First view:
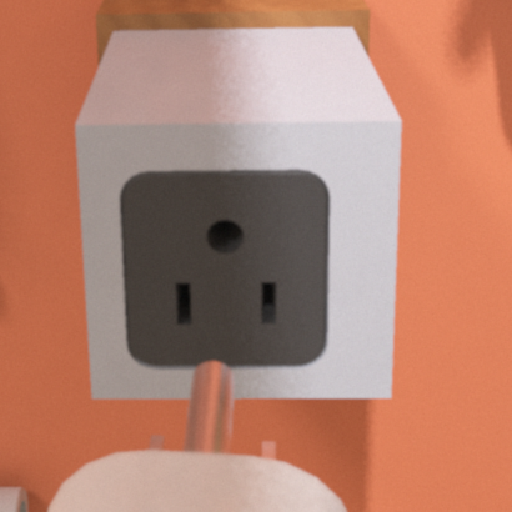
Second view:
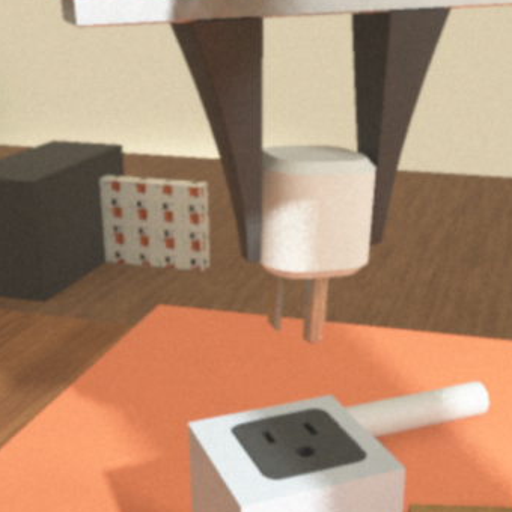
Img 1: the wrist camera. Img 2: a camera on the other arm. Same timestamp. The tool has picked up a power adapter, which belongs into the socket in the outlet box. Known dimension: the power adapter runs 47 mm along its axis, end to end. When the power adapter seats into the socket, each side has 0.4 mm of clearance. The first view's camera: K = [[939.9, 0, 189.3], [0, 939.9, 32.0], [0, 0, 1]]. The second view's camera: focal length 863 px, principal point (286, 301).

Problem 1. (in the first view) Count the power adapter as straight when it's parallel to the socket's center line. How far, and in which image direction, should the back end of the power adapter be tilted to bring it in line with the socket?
3° to the right
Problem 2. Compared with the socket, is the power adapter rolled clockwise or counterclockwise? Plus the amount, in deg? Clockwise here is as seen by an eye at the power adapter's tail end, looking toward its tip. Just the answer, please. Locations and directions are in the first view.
Clockwise, 1 deg
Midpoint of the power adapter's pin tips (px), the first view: (213, 421)
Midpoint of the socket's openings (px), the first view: (225, 272)
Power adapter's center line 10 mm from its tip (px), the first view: (207, 486)
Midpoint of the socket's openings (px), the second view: (296, 441)
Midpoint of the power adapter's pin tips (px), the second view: (303, 331)
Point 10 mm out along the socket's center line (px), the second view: (296, 409)
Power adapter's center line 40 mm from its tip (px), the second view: (312, 183)
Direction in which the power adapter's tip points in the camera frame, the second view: [-0.05, 0.94, 0.34]
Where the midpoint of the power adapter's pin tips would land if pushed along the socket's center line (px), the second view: (301, 440)
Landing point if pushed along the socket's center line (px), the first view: (214, 273)
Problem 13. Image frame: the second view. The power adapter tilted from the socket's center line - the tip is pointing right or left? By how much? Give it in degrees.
Left, 3 deg
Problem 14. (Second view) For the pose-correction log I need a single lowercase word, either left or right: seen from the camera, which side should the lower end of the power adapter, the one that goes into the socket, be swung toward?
right
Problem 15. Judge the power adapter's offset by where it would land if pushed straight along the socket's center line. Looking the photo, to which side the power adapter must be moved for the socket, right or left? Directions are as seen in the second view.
Left
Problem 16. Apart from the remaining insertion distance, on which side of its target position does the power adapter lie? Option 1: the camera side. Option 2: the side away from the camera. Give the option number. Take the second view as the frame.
2
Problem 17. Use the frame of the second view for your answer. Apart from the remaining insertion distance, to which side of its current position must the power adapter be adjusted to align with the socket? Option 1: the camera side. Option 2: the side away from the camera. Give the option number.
1
